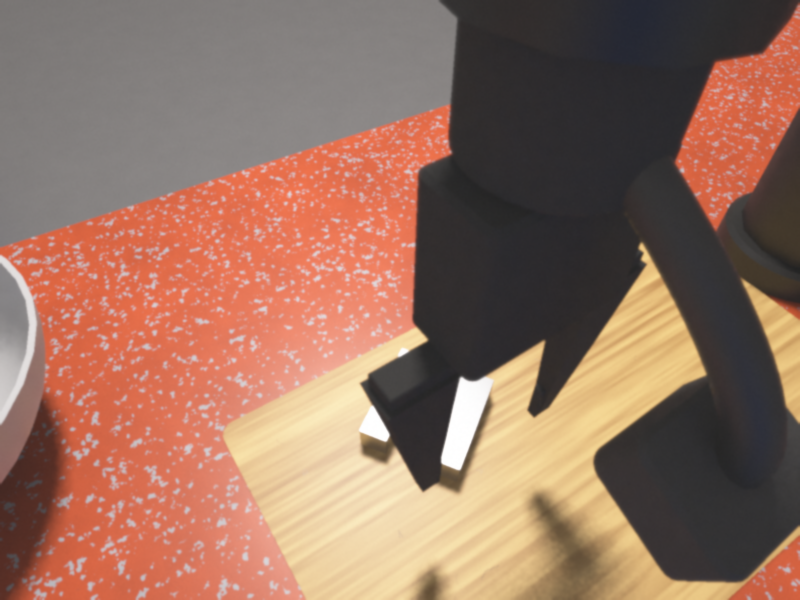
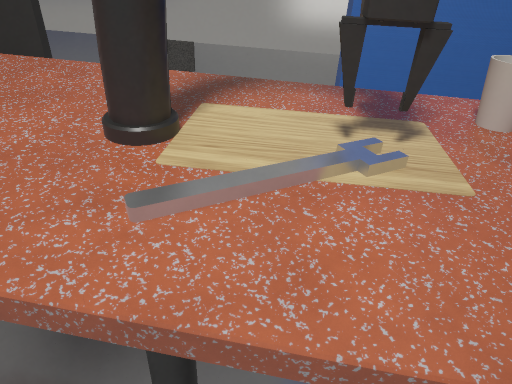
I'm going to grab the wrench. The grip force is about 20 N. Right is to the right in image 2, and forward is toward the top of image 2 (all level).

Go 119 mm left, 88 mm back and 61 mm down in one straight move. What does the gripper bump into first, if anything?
The wrench
